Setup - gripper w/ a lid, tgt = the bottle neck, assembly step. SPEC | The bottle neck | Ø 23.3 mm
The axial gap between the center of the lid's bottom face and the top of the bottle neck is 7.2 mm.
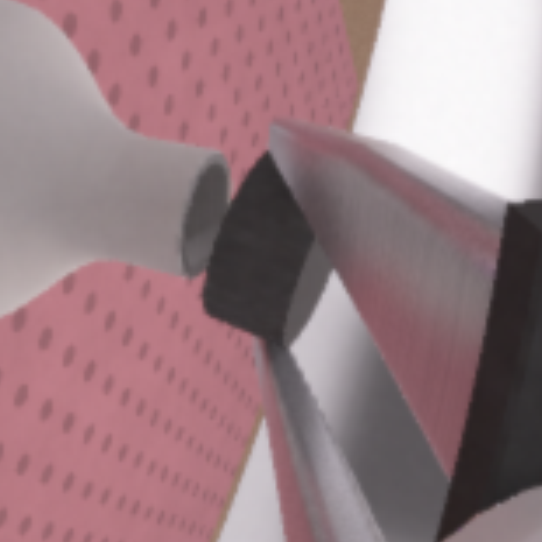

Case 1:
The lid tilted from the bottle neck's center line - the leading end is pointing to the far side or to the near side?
Near side
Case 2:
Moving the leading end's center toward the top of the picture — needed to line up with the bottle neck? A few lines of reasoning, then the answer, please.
Leading end at (243, 233), bottle neck at (207, 215)
Gap along the axis ≈ 7.2 mm
Pushed straight on, it lands at (205, 225)
Its miss has a component of 10.1 px toward the bottom of the picture
Scale that way ≈ 5.67 px/mm
Offset = 10.1 / 5.67 = 1.8 mm
Answer: Yes
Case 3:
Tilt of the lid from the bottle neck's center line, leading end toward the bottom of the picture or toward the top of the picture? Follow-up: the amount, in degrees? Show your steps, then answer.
Leading end at (243, 233)
10 mm back along its center line: (296, 253)
If it were straight, that would be at (298, 244)
The difference has a component of 9.1 px toward the bottom of the picture
At about 5.89 px/mm, that's 9.1 / 5.89 = 1.5 mm
Its rear end leans asin(1.5 / 10) = 9° that way, so its leading end points toward the top of the picture
Answer: Up, 9 degrees
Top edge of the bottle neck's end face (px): (221, 153)
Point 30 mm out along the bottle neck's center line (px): (372, 249)
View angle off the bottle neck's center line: 70 degrees
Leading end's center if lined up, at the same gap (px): (245, 223)
